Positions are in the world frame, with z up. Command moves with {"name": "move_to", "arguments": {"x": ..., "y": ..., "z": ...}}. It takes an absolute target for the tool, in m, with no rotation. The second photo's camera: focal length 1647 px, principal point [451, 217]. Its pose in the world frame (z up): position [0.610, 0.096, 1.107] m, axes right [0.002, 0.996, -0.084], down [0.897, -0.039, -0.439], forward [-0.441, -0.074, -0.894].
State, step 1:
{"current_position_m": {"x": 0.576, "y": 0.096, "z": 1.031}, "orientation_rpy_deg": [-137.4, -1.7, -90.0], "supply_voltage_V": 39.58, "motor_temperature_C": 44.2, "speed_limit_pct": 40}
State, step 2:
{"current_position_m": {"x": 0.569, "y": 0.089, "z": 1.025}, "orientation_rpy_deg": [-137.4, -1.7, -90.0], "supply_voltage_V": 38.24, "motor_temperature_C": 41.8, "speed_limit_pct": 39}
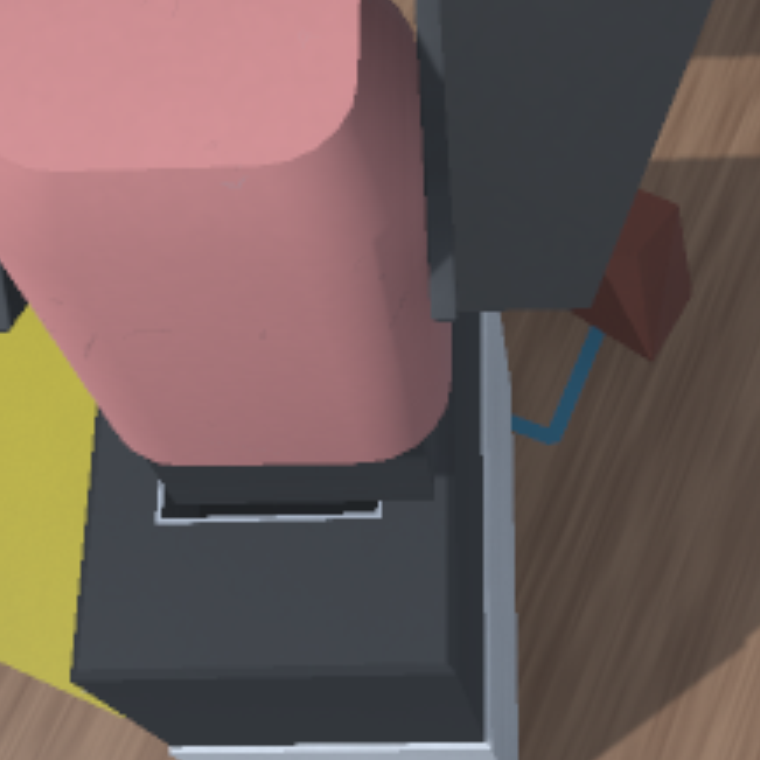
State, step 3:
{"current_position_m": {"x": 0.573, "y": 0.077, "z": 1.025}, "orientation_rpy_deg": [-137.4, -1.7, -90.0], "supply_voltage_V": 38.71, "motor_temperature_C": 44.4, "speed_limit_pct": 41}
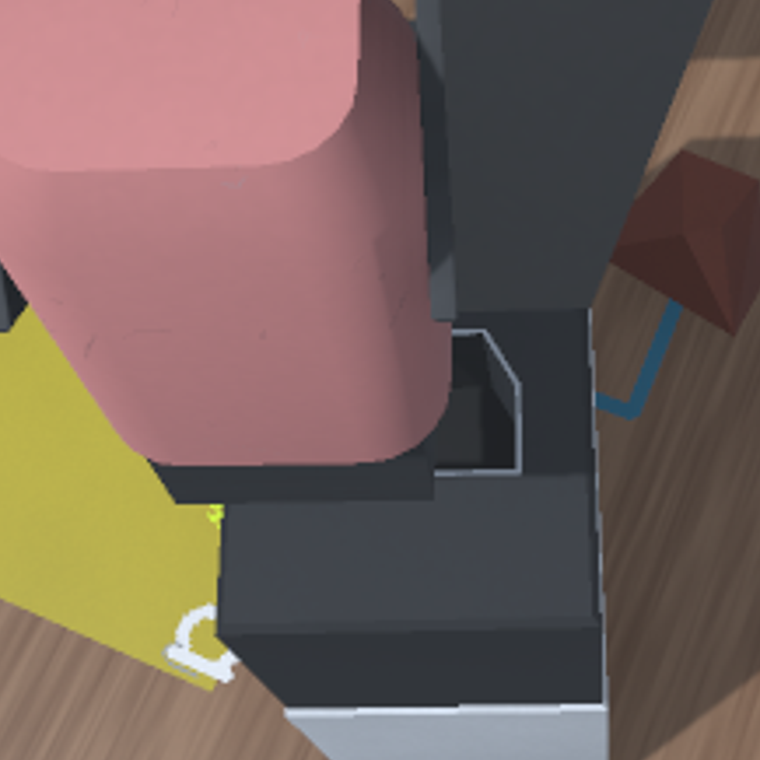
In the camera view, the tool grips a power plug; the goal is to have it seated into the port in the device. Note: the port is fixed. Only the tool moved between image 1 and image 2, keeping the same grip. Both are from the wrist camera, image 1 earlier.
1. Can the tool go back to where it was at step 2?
{"name": "move_to", "arguments": {"x": 0.569, "y": 0.089, "z": 1.025}}
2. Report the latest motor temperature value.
44.4 C
